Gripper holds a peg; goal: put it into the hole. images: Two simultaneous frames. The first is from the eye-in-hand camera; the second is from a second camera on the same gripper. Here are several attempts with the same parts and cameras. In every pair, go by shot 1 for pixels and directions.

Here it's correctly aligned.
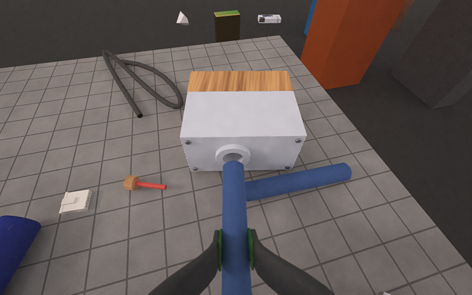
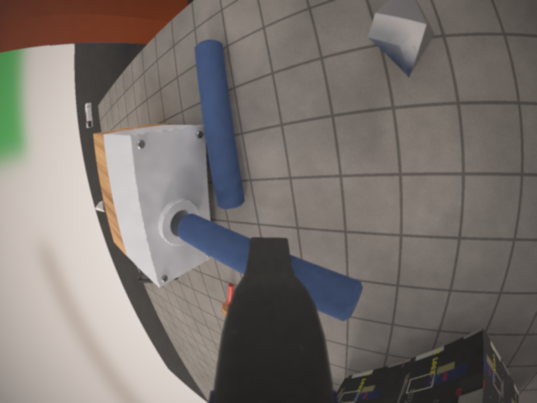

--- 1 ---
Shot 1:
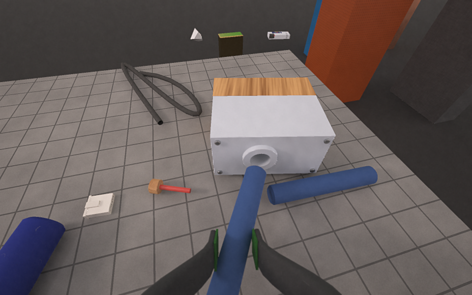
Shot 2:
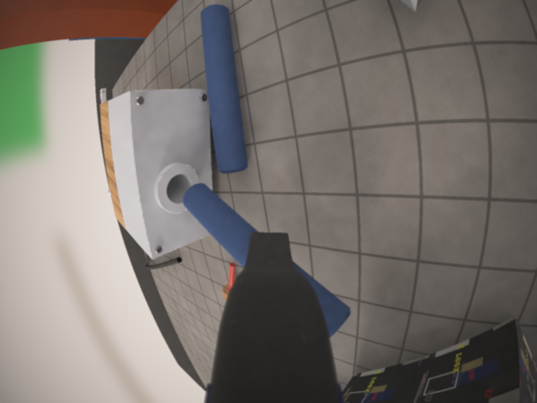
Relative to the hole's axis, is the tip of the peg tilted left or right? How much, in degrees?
right, 18°
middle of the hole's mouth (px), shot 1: (260,160)
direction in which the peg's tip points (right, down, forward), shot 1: [0.28, -0.71, 0.65]
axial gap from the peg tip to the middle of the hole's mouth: 6.6 mm
